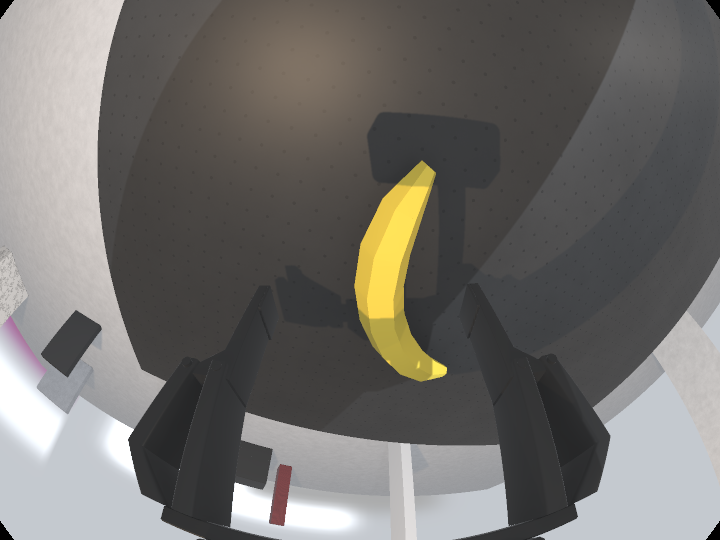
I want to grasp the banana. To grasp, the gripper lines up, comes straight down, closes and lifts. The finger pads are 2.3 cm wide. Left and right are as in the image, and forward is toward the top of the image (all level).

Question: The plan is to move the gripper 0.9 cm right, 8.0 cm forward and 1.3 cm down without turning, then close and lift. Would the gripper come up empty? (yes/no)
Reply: yes
